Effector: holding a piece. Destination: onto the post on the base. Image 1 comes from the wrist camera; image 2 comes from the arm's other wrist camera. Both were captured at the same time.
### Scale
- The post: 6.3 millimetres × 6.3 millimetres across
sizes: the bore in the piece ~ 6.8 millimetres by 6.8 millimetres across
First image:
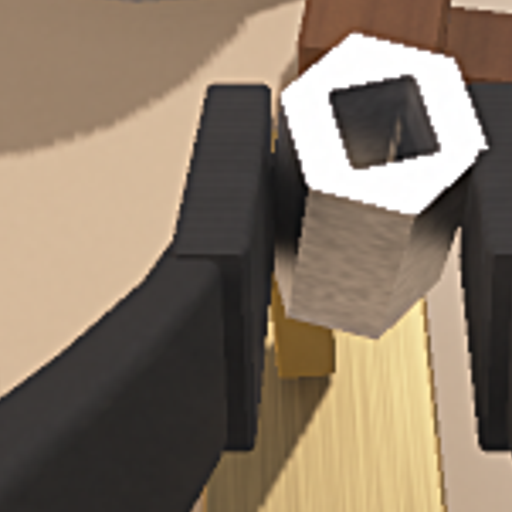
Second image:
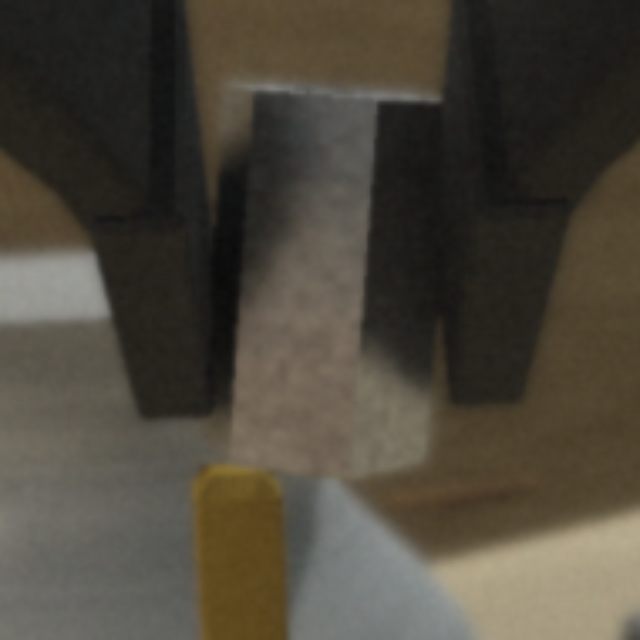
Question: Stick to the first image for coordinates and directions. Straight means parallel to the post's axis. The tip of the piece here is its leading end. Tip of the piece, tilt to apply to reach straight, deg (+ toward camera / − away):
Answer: 2°

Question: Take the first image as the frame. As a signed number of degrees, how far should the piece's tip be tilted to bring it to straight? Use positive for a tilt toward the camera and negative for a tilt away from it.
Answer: +2°

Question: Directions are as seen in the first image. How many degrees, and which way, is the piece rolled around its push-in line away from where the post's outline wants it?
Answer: 13° counterclockwise.

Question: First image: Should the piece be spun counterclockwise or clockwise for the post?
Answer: Clockwise

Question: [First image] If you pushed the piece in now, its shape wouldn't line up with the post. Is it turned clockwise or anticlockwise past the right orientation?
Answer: It's turned anticlockwise past it.

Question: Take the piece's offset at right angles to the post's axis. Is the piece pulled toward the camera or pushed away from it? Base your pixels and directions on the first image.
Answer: pulled

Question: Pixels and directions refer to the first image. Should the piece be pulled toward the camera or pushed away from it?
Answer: pushed

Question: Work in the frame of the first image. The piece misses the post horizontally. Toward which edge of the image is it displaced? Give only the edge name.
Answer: right

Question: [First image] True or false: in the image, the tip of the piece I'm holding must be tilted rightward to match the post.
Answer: True

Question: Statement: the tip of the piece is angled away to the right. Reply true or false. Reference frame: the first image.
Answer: false

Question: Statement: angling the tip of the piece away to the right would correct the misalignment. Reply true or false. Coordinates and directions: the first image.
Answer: true
